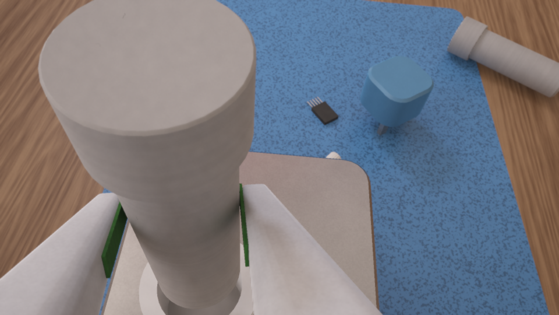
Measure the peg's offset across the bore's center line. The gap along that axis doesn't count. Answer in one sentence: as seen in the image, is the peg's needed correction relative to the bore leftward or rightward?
Its needed correction is leftward.
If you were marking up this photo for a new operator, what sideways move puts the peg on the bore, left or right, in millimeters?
Left, 1 mm
